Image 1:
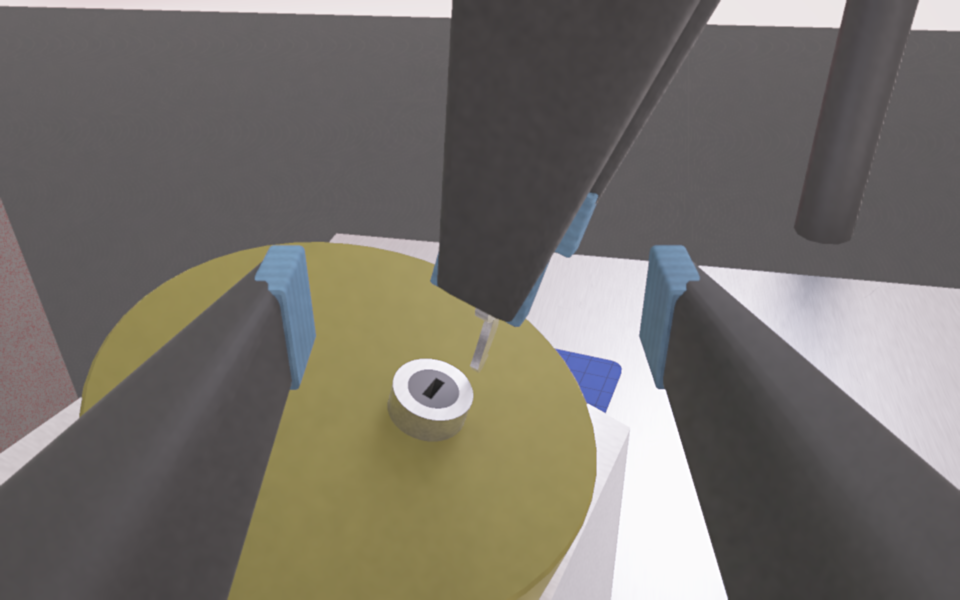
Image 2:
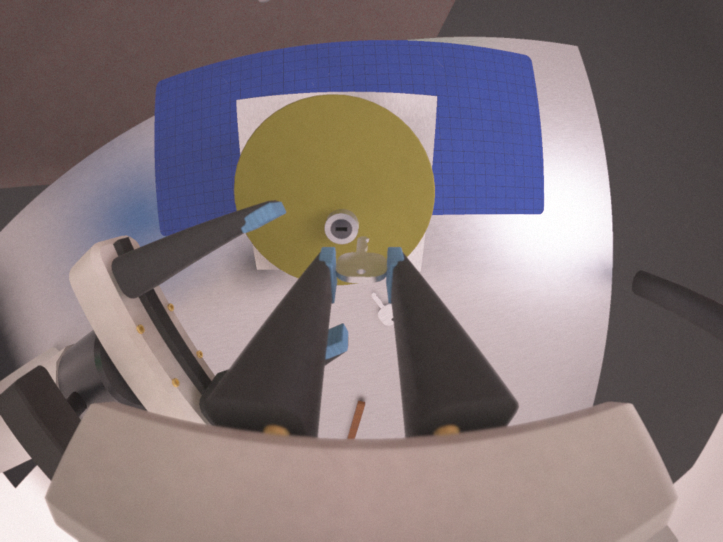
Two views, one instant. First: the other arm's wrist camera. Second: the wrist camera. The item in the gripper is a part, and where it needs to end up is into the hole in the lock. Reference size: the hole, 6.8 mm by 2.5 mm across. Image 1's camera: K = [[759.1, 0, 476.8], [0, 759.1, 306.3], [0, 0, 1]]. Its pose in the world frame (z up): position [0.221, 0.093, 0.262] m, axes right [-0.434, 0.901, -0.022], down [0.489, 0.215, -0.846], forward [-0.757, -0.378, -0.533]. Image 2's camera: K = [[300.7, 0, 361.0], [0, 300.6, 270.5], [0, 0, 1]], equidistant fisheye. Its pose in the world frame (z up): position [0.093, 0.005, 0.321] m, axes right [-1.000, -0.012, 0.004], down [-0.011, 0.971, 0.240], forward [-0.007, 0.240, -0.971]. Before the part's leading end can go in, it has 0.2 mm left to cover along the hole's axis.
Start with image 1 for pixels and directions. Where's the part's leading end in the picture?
[476, 368]
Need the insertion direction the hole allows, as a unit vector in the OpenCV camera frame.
[-0.25, 0.74, 0.62]
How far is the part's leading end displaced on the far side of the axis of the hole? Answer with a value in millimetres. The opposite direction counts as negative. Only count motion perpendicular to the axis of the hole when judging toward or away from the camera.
10.7
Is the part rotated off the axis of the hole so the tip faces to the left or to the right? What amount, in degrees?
Right, 1°
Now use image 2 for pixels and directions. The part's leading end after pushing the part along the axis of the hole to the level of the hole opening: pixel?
[363, 237]
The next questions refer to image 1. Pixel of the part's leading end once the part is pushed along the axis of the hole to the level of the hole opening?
[476, 369]
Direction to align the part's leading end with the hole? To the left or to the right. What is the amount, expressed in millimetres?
Left, 8.1 mm
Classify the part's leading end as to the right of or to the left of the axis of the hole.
Right
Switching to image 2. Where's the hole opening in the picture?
[341, 229]
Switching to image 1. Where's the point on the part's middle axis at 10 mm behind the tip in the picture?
[486, 339]
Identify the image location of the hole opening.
[433, 388]
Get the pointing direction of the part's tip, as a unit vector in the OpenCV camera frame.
[-0.22, 0.73, 0.64]
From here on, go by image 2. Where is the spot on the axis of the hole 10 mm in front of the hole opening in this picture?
[340, 236]
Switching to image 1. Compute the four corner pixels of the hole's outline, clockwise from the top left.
[435, 377], [445, 382], [431, 399], [421, 394]
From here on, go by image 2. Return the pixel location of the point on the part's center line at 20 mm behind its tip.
[362, 254]
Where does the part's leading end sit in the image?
[363, 237]
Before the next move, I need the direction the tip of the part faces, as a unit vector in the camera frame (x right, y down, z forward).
[0.03, -0.51, 0.86]
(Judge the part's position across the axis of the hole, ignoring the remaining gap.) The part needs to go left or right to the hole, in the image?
Left
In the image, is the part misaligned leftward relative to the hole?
No
